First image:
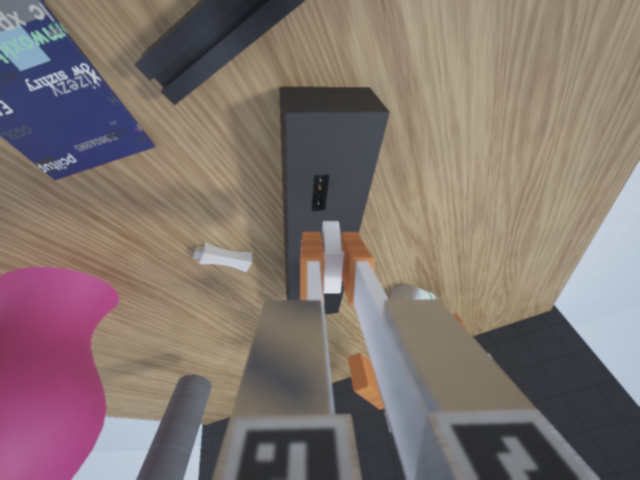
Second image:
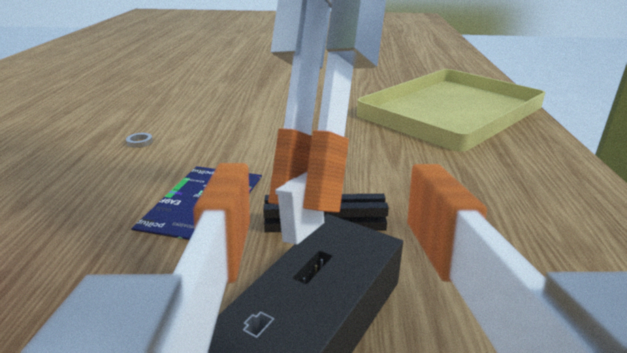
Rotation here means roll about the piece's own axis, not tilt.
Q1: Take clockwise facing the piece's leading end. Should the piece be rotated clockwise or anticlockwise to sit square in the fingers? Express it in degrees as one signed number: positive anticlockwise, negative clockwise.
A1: 1
